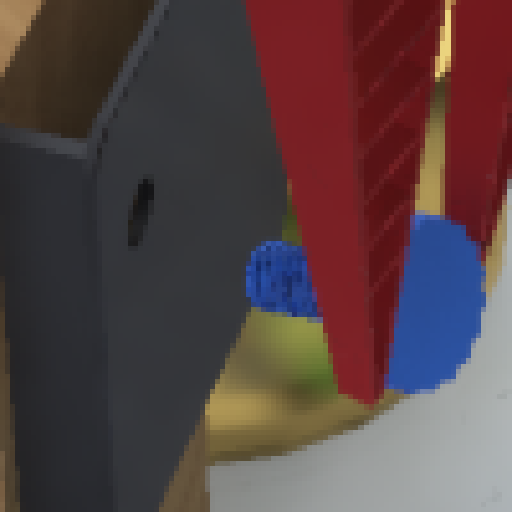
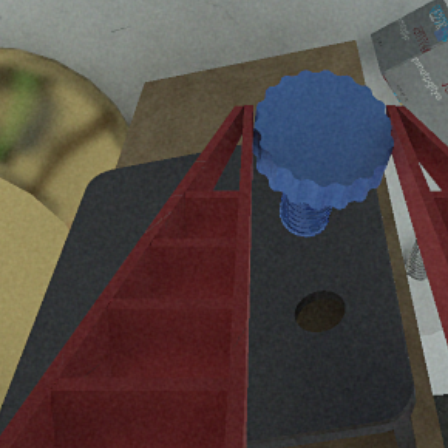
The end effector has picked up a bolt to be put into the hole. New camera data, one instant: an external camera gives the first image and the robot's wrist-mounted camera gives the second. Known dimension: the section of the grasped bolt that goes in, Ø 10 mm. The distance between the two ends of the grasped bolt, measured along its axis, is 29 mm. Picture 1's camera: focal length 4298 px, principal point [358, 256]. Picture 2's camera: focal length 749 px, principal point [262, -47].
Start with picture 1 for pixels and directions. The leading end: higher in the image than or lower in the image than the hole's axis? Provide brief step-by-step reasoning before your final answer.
Leading end at [267, 275], hole at [140, 212]
Gap along the axis ≈ 18.6 mm
Pushed straight in, it lands at [139, 246]
Its miss has a component of 33.3 px toward the bottom of the picture
Scale that way ≈ 7.25 px/mm
Offset = 33.3 / 7.25 = 4.6 mm
So: Lower
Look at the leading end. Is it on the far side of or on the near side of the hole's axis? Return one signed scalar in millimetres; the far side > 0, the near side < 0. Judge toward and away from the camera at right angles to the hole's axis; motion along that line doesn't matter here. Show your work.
Picture 1: leading end at [267, 275], hole at [140, 212]
Picture 2: leading end at [303, 214], hole at [319, 310]
Let g be the gap along the axis, d the offset away from picture 1's camera, and s the offset downward in picture 1
s ≈ 4.6 mm
In picture 1 it looks 18.9 mm out along the axis: 0.97 g + 0.26 d = 18.9
In picture 2 it looks 1.9 mm across the axis (right is positive): -0.57 d + 0.82 s = 1.9
Solving: g = 18.6 mm, d = 3.3 mm
So: 3.3
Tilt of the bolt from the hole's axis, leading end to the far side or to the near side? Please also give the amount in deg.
28° to the far side
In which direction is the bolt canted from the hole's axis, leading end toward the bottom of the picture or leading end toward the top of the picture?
Down
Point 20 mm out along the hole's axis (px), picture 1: [278, 243]
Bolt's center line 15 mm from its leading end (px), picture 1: [349, 290]
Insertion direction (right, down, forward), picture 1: [-0.95, -0.21, 0.21]
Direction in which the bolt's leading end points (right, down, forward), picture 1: [-0.75, -0.14, 0.65]
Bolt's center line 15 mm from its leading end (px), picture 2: [313, 171]
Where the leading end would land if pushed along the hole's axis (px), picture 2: [323, 288]
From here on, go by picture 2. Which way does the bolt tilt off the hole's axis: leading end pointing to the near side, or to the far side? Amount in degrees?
25° to the far side
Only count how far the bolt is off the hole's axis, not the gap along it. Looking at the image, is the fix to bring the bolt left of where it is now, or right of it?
The fix is to bring it left.
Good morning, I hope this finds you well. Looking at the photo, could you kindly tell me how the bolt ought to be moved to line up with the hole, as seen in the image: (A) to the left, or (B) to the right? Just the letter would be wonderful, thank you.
A
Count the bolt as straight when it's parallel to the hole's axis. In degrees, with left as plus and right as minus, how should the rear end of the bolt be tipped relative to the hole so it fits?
+14°
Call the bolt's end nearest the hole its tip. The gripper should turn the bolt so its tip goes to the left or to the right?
So the tip goes to the right.
